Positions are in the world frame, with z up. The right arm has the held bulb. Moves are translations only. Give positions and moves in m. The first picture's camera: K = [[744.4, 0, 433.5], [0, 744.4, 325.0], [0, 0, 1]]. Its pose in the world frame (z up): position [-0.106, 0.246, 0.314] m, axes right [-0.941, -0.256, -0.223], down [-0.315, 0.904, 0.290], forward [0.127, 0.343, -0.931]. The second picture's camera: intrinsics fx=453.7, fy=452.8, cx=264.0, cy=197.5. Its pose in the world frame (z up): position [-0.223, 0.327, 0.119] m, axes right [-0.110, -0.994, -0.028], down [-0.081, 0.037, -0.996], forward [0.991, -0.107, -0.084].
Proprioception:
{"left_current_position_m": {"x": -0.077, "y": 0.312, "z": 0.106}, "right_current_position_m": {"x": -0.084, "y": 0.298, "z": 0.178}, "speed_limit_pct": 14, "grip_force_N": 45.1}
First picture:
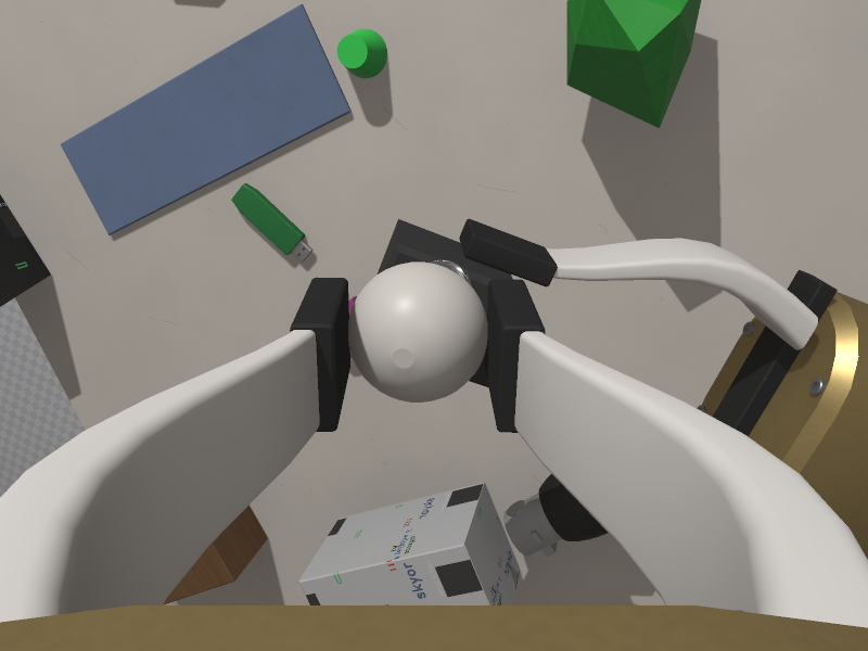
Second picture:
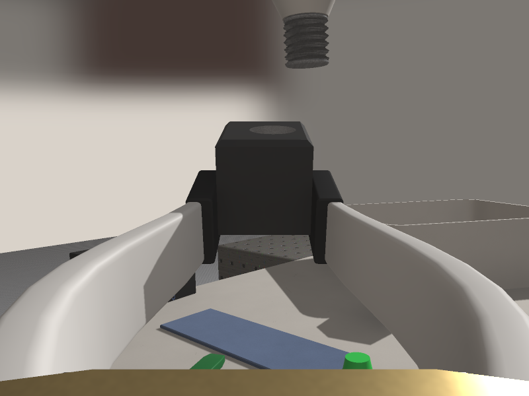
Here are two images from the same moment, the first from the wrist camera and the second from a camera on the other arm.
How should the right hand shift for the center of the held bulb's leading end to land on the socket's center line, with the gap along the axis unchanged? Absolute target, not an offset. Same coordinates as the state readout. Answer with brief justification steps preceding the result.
Now at {"x": -0.084, "y": 0.298, "z": 0.178}
Move by {"x": -0.003, "y": 0.011, "z": -0.001}
x: -0.084 - 0.003 = -0.087
y: 0.298 + 0.011 = 0.309
z: 0.178 - 0.001 = 0.177
=> {"x": -0.087, "y": 0.309, "z": 0.177}
